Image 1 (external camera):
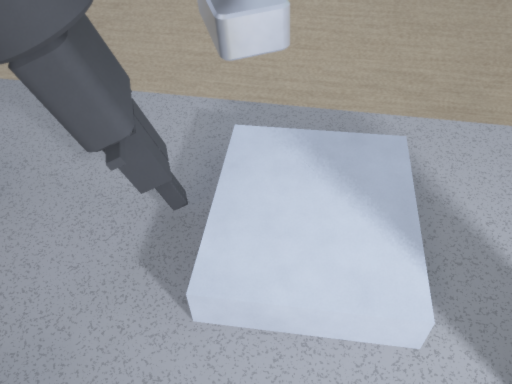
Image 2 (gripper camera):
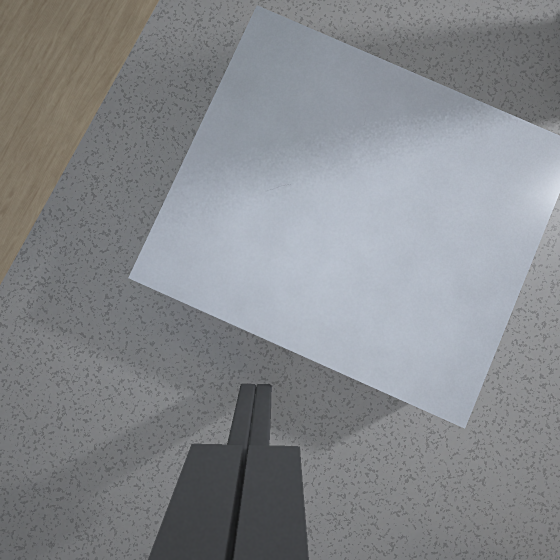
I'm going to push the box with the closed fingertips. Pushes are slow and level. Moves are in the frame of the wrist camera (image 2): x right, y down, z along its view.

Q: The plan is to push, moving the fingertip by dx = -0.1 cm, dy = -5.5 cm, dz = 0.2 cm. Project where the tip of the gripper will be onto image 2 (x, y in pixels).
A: (255, 284)

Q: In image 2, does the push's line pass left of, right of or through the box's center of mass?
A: Left of it

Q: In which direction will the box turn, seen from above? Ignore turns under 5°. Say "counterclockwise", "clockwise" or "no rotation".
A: clockwise
